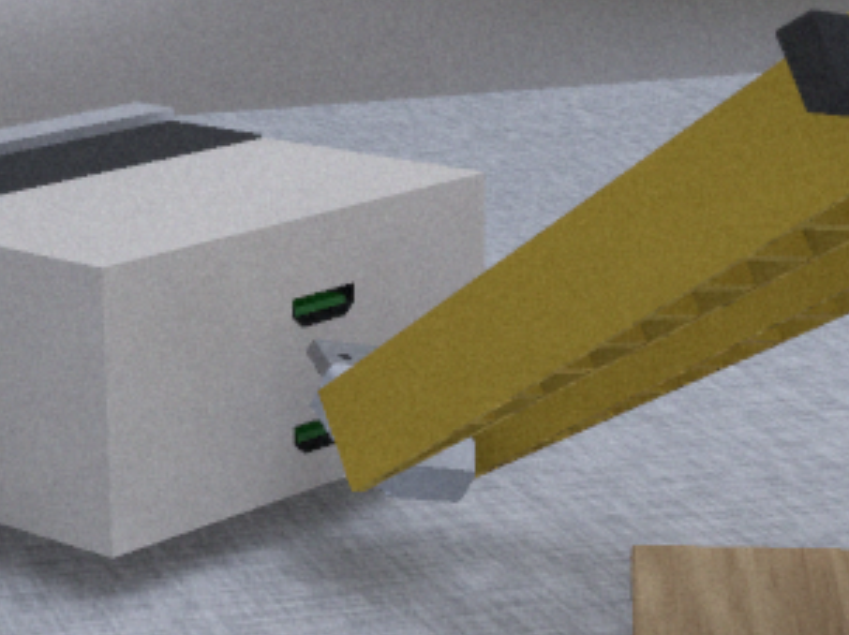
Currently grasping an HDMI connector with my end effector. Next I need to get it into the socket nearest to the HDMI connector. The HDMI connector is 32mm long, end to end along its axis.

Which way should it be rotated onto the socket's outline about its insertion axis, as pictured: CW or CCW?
CCW
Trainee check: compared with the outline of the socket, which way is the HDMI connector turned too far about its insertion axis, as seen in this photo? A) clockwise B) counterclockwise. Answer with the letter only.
A
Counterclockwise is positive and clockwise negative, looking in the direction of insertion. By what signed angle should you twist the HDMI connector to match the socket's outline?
+11°
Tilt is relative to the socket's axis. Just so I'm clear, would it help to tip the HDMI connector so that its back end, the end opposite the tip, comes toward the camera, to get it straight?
No
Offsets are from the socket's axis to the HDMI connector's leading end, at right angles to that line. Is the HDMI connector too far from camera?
Yes
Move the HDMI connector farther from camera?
No
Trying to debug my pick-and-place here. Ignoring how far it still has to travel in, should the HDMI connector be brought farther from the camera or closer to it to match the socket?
Closer
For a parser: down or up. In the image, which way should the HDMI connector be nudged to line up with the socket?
up
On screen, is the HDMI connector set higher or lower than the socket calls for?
lower
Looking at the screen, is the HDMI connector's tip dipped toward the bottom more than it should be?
No
